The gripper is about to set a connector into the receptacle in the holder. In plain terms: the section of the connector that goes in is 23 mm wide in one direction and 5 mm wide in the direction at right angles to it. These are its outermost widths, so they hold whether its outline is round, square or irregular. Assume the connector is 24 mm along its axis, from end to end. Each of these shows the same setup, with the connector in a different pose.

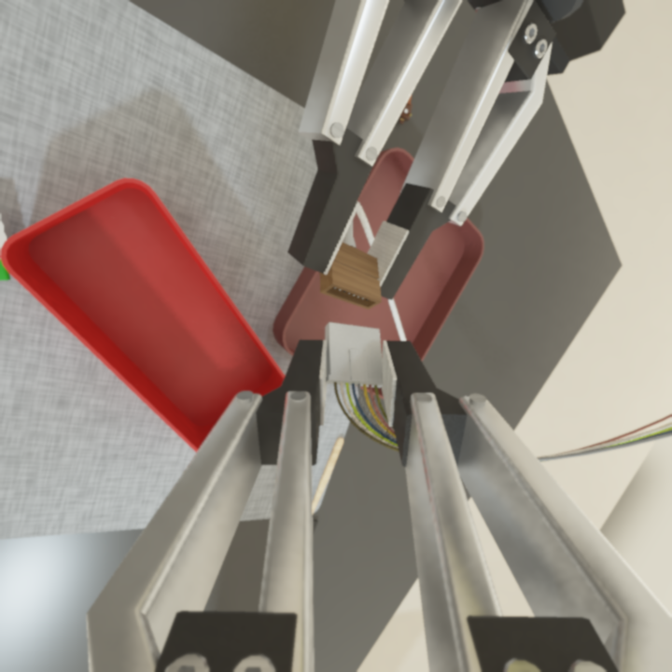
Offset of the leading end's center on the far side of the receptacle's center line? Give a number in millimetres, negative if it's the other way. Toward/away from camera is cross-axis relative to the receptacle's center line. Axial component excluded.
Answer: 6.1
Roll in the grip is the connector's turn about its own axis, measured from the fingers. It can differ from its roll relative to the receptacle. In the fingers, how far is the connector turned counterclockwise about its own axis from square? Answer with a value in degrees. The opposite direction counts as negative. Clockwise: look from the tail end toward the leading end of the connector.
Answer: -22
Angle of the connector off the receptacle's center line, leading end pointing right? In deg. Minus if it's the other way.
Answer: 0

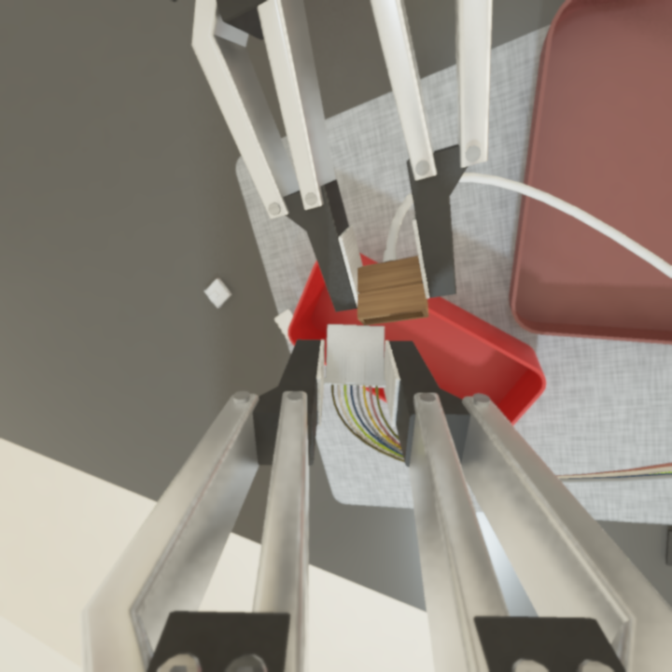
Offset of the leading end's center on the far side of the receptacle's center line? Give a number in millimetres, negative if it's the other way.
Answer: 7.4
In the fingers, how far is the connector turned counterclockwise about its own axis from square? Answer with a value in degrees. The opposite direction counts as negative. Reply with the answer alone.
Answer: 0
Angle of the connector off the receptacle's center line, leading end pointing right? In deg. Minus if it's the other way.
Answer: 2

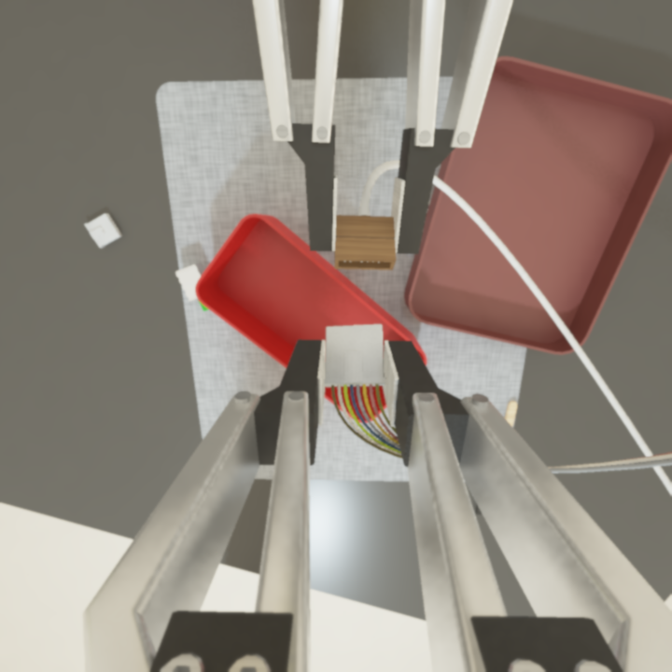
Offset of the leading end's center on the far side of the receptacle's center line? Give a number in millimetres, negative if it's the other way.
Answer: 1.1
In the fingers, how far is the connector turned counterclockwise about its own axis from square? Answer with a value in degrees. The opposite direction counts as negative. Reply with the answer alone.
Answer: 9
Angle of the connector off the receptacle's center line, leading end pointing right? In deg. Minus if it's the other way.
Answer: 0

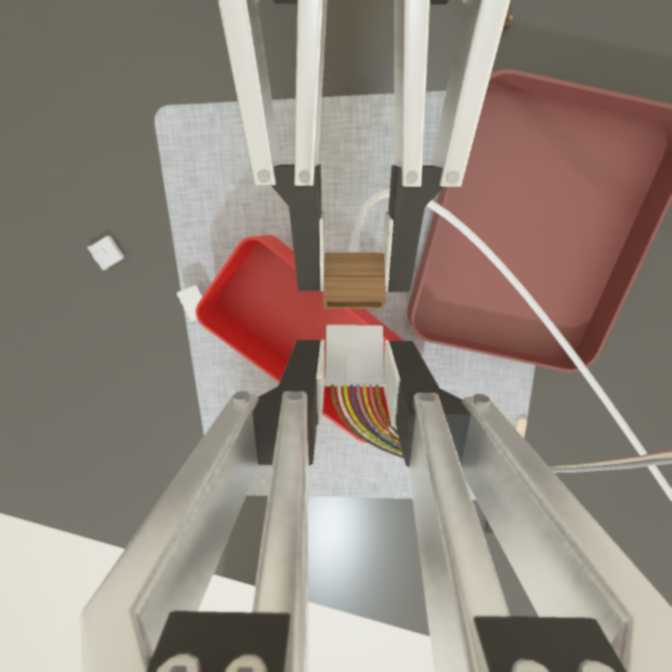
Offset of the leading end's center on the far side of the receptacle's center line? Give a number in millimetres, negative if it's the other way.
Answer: 0.0
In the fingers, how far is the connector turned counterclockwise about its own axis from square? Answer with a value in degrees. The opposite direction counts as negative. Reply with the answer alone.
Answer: 0
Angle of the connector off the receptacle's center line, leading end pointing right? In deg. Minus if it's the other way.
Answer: 0

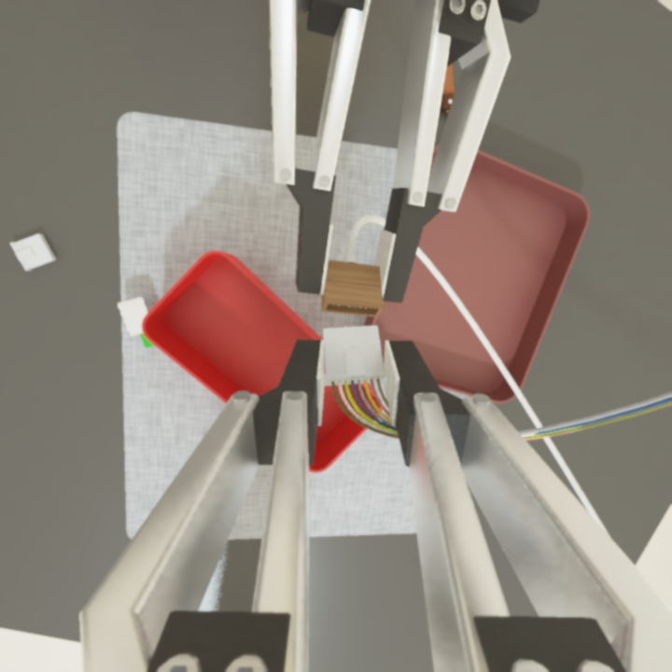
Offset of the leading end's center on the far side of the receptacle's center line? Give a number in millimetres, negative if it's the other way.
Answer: -1.1
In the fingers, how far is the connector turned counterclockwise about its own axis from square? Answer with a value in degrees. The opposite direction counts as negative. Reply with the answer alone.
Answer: 1
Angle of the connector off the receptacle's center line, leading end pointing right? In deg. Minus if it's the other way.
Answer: -3

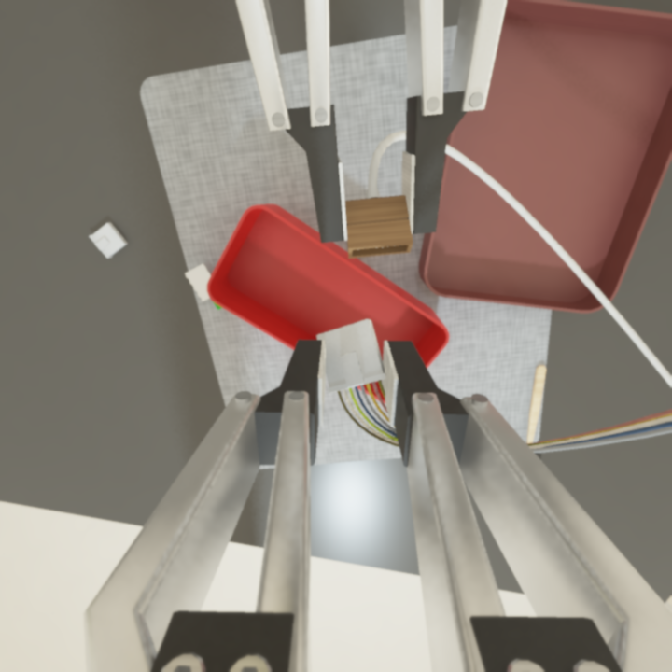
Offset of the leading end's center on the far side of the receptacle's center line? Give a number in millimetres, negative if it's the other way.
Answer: 4.3
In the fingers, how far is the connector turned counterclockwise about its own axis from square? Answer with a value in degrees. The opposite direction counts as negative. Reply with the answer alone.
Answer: 20
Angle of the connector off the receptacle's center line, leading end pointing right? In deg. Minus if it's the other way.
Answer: -9

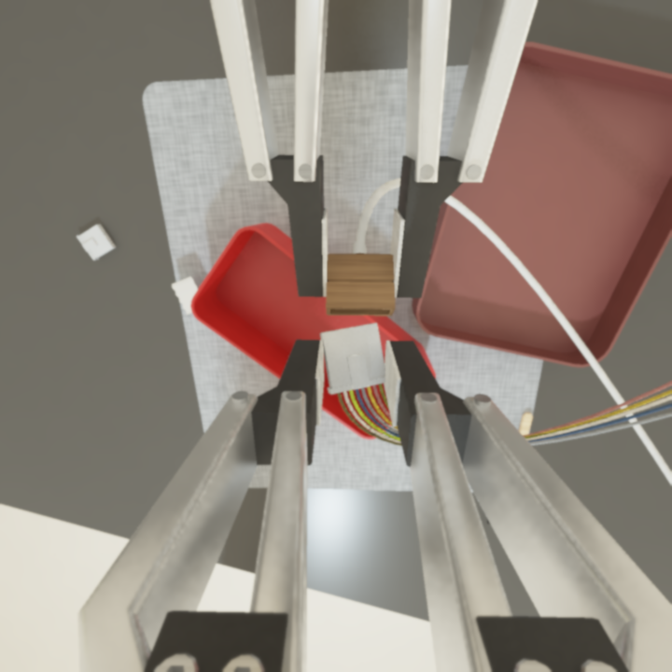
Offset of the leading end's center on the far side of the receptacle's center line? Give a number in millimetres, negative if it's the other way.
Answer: 6.0
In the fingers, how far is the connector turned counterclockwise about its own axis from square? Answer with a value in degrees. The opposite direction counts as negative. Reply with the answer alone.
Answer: -12
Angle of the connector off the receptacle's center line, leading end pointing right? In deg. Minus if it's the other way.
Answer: -10

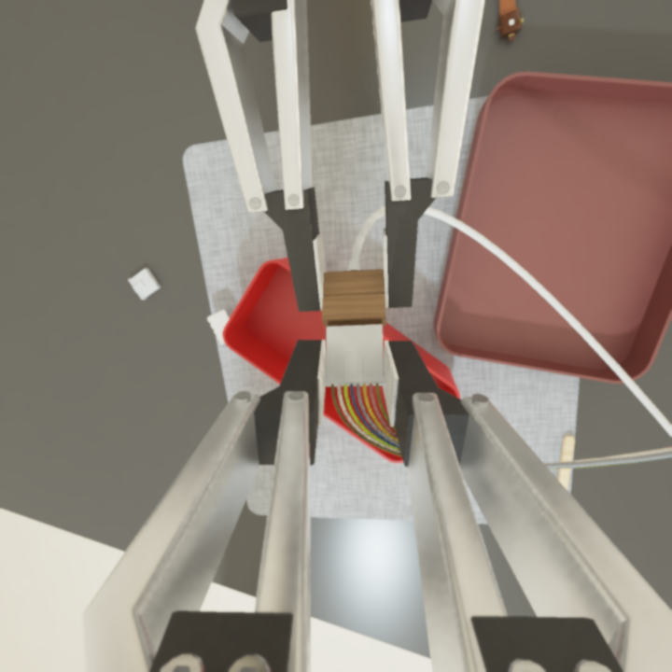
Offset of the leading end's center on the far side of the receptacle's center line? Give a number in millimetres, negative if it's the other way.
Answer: 0.1
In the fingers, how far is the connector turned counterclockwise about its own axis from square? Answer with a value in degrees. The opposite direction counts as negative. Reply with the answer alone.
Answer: 7
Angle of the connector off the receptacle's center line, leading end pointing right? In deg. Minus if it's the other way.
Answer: 0
